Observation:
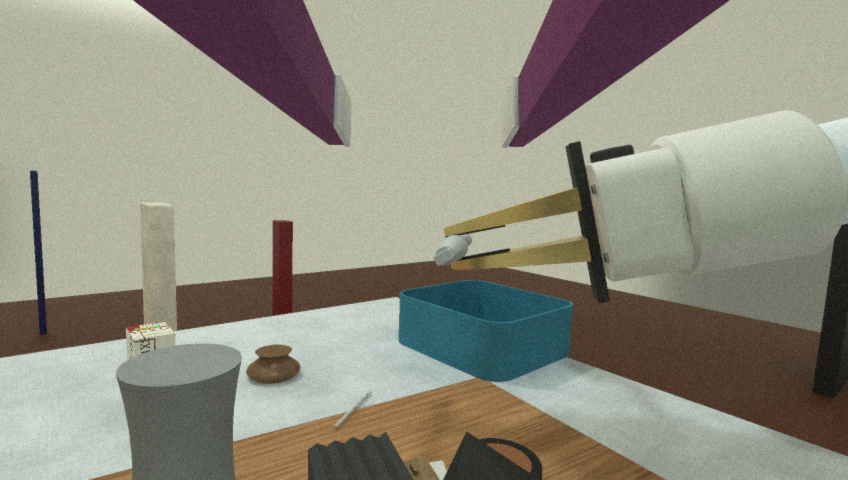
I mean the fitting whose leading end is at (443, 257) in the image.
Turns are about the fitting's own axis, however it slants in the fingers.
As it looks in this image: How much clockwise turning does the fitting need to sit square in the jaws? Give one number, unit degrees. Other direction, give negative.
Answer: +18
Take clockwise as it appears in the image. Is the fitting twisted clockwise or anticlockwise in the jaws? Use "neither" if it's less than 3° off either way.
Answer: Anticlockwise
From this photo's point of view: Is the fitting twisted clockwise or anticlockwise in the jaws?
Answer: Anticlockwise
